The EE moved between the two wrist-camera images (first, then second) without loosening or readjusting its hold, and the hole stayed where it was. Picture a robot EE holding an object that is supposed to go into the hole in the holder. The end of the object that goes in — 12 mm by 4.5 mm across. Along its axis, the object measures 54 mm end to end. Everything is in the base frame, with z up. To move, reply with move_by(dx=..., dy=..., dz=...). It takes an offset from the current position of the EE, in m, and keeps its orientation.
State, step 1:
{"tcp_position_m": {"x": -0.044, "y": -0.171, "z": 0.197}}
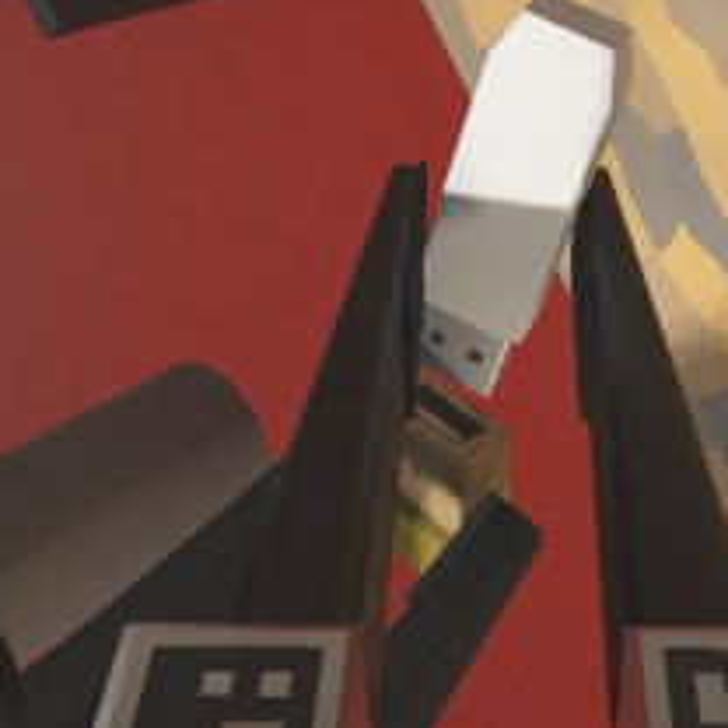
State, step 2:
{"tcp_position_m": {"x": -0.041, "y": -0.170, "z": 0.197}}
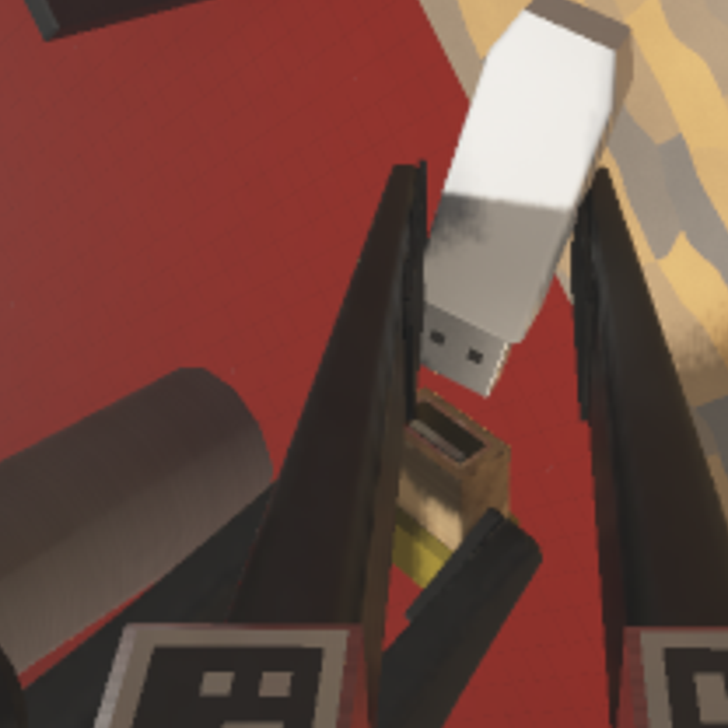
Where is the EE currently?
{"x": -0.041, "y": -0.170, "z": 0.197}

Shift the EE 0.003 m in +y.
move_by(dx=0.000, dy=0.003, dz=0.000)

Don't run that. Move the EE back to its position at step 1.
move_by(dx=-0.003, dy=-0.001, dz=0.000)
